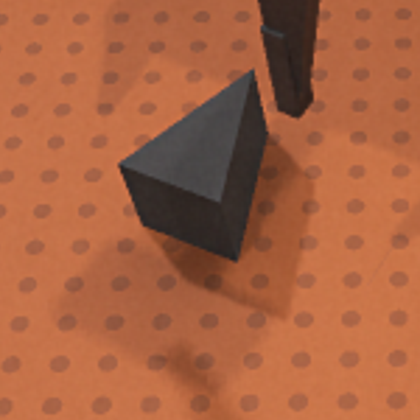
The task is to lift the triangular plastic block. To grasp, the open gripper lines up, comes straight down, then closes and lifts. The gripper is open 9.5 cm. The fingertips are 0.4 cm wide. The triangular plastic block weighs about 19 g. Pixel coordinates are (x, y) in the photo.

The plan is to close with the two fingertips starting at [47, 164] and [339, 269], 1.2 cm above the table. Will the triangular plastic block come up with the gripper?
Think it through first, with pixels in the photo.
Way in: clear.
The fingers overlap it by 1.5 cm from their tips.
Width at the pads: 3.2 cm
Once gripped, the pads press on it head-on.
Weight: about 19 g
Center of mass: [207, 175], 1.5 cm horizontally from the middle of where it's gripped
The pads can hold that.
Answer: Yes.
